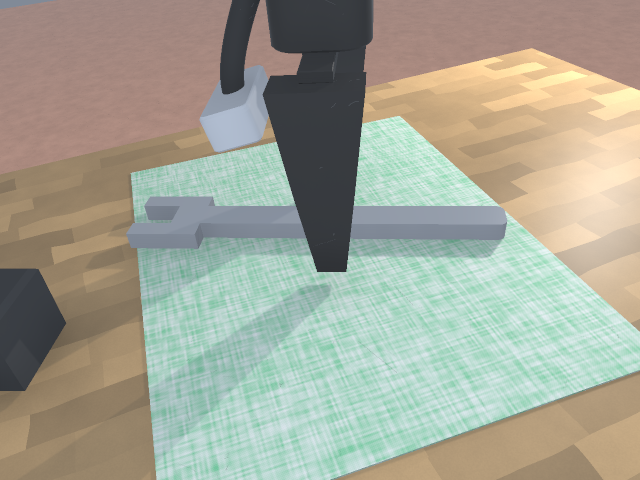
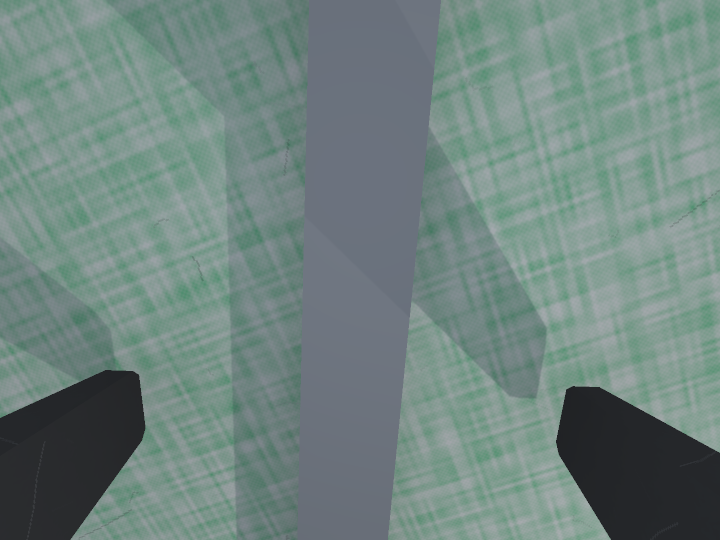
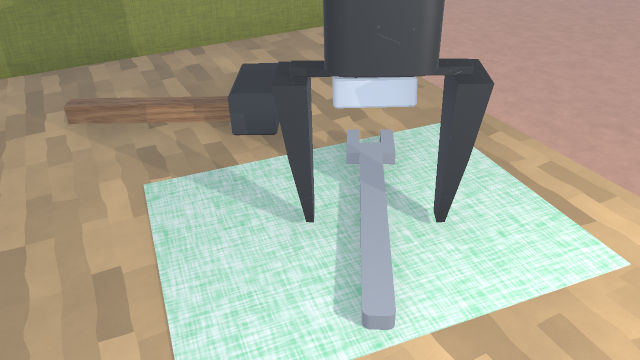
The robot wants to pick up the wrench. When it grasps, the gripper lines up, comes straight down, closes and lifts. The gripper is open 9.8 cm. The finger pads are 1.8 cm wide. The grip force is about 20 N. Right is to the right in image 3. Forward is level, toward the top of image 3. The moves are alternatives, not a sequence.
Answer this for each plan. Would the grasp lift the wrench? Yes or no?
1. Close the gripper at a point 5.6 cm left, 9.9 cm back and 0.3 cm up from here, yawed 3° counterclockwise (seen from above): No
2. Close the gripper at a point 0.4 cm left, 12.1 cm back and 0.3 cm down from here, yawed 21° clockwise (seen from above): No
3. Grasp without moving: Yes
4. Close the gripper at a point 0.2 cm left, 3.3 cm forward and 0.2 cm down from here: Yes
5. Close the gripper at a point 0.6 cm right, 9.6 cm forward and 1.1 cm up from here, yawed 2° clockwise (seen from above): No
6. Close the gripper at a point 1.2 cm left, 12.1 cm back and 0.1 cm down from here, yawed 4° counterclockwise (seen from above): No
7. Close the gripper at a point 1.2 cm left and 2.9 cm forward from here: Yes
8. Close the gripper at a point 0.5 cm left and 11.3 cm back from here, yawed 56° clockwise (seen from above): No
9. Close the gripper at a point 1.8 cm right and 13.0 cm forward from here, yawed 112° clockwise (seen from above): No
